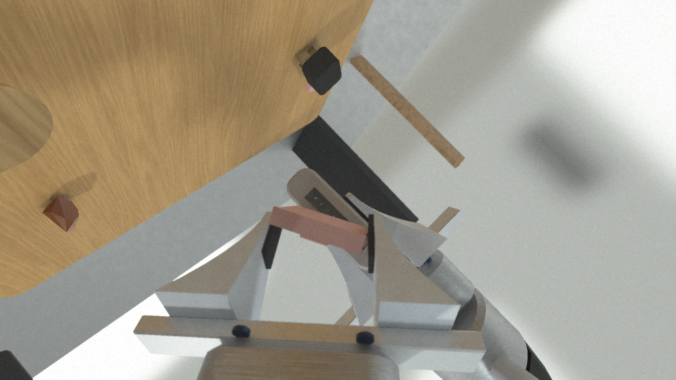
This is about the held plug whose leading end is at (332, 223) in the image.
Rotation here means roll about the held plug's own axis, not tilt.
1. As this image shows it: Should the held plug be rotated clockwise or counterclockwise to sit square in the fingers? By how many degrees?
15° counterclockwise

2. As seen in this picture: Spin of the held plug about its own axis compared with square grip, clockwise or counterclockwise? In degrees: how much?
15° clockwise
